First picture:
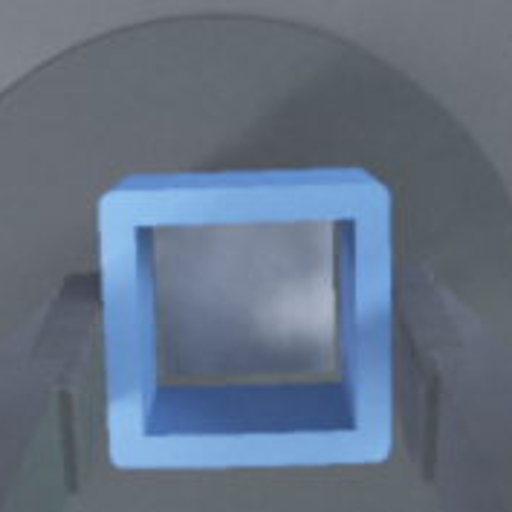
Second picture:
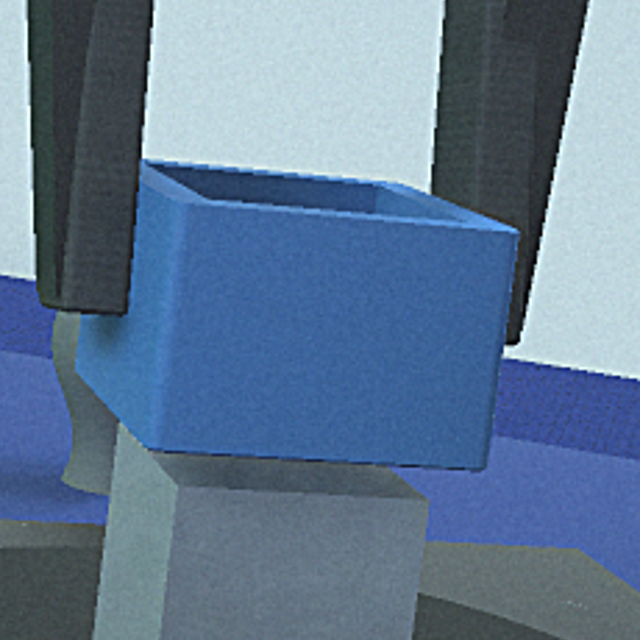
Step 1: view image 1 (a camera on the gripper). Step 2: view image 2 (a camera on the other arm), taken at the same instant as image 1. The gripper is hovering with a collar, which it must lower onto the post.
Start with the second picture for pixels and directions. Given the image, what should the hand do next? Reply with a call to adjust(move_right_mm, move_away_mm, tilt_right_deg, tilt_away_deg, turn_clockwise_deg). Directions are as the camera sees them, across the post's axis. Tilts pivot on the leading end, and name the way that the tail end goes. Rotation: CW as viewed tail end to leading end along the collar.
adjust(0.3, -0.1, 0, 0, 0)
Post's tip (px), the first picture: (244, 288)
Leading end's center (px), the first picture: (246, 294)
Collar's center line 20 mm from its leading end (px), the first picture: (247, 327)
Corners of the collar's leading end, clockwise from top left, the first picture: (119, 175), (366, 167), (369, 408), (129, 414)
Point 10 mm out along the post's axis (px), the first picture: (245, 302)
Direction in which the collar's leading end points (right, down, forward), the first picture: [0.09, -0.06, 0.99]
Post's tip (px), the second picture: (268, 458)
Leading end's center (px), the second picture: (270, 418)
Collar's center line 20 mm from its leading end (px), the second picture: (296, 210)
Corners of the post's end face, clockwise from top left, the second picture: (119, 420), (346, 435), (430, 500), (178, 486)
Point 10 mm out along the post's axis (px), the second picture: (281, 355)
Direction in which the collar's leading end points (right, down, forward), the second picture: [-0.12, 0.99, 0.08]
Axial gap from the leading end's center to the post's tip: 4 mm
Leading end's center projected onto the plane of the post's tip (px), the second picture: (265, 458)
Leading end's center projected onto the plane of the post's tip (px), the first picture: (246, 289)
